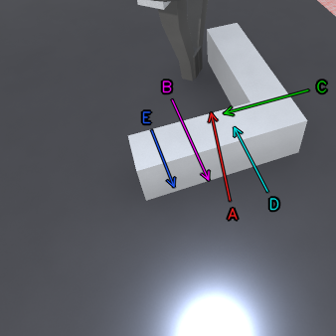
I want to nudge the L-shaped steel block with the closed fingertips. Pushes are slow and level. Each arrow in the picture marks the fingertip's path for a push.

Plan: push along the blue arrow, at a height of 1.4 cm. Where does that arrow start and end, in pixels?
From (151, 130) to (173, 186)

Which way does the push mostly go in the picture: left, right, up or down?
down

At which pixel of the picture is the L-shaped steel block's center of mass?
(230, 109)

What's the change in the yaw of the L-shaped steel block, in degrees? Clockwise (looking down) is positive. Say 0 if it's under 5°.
-27
